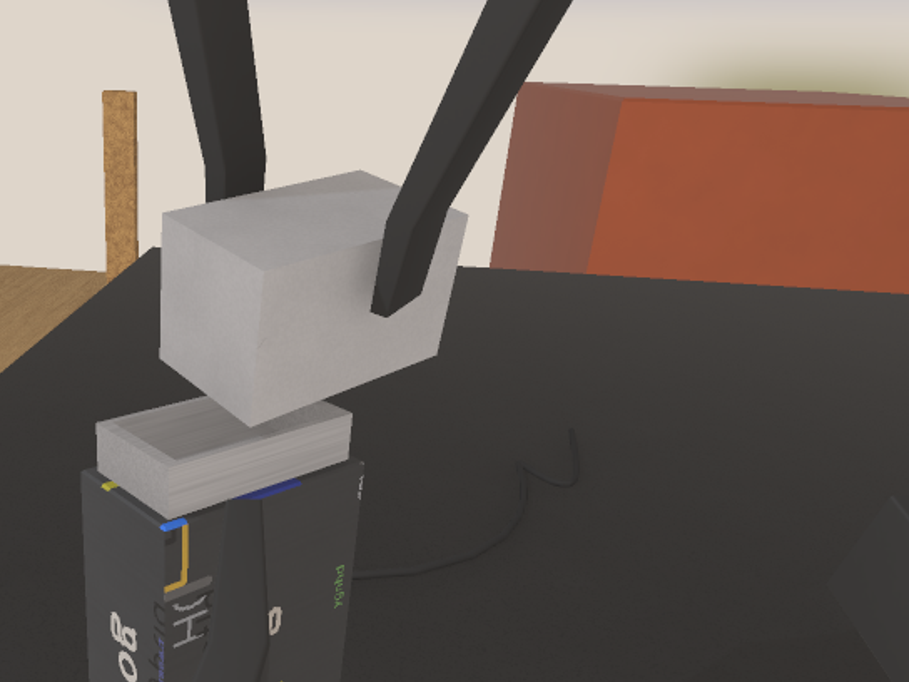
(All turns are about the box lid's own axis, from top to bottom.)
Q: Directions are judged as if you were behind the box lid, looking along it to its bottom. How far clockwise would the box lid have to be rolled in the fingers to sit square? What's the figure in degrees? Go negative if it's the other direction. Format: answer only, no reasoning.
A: -15
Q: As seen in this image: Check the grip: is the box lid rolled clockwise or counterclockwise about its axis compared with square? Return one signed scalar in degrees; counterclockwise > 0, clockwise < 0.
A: -15
